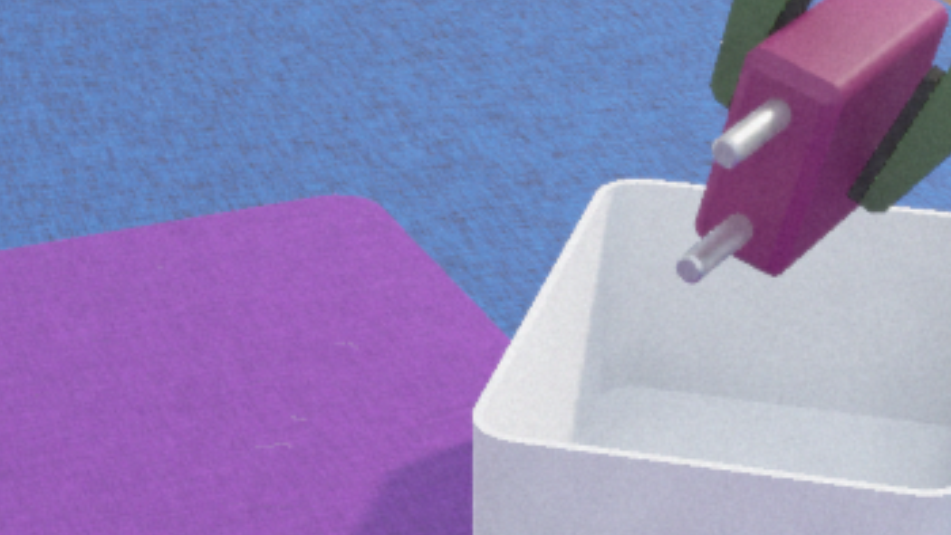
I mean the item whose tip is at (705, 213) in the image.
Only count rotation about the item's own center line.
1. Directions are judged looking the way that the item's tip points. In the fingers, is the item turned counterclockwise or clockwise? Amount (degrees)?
clockwise, 12°

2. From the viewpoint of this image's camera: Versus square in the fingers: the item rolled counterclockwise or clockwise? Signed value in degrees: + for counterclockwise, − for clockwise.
+12

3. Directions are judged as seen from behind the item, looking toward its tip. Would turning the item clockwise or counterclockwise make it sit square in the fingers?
counterclockwise

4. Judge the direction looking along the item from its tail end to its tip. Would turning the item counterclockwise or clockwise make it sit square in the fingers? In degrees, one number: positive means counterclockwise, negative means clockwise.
+12
